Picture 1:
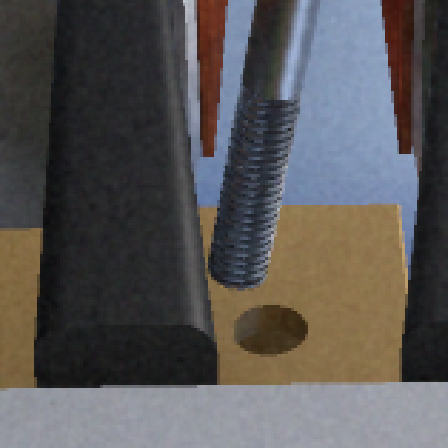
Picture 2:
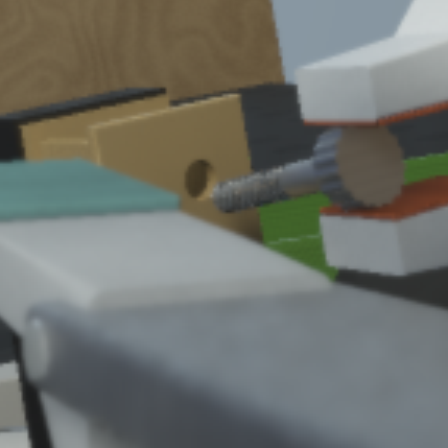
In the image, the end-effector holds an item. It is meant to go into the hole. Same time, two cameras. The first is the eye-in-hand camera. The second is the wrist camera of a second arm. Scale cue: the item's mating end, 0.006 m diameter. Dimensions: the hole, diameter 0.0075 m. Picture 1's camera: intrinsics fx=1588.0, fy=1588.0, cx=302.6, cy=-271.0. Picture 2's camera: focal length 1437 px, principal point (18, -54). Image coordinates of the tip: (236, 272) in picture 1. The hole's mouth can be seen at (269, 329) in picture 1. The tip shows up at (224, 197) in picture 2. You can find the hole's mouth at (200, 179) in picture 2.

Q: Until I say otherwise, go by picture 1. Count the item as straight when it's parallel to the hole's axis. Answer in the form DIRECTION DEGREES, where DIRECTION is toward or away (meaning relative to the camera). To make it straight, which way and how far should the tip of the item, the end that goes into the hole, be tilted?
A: toward 2
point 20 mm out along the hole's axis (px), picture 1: (265, 148)
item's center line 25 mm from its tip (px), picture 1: (279, 43)
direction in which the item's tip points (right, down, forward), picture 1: [-0.17, 0.94, 0.30]
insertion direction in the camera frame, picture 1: [0.01, 0.96, 0.29]
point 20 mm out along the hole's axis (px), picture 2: (266, 184)
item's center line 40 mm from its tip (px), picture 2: (366, 163)
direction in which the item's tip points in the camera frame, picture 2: [-0.45, 0.29, 0.85]
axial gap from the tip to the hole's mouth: 6.6 mm
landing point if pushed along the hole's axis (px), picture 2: (203, 195)
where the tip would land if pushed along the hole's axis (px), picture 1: (238, 330)
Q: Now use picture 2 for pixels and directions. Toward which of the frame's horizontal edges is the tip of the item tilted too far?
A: Toward the bottom edge
